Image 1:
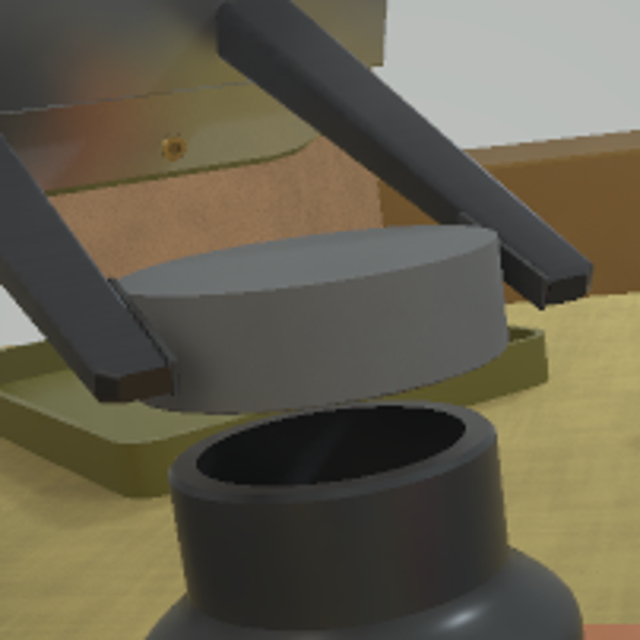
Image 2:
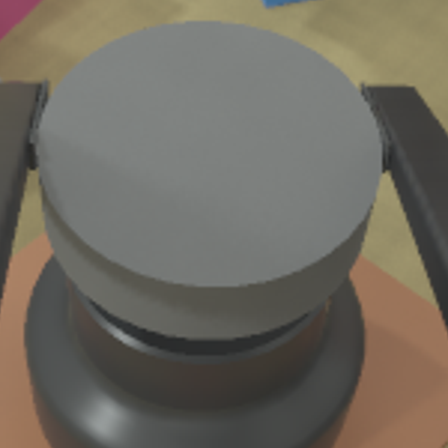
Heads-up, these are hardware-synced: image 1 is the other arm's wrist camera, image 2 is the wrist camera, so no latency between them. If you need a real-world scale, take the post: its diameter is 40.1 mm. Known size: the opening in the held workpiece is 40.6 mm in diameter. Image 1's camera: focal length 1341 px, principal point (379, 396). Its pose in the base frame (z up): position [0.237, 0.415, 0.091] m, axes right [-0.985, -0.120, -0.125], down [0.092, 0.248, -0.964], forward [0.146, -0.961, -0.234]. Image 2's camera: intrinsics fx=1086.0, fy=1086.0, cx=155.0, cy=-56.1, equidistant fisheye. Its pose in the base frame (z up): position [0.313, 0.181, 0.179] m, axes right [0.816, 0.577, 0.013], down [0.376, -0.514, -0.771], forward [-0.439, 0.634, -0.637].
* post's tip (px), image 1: (331, 442)
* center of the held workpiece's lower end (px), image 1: (320, 363)
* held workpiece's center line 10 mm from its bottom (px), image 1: (309, 281)
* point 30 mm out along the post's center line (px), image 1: (296, 195)
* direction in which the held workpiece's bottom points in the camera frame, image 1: [0.12, 0.96, 0.23]
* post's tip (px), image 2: (202, 241)
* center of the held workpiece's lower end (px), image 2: (205, 200)
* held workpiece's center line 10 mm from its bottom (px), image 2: (209, 154)
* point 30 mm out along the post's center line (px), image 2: (213, 103)
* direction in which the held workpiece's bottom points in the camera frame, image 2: [-0.01, 0.77, 0.64]
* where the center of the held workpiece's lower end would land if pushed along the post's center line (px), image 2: (202, 240)
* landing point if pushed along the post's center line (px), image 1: (331, 442)
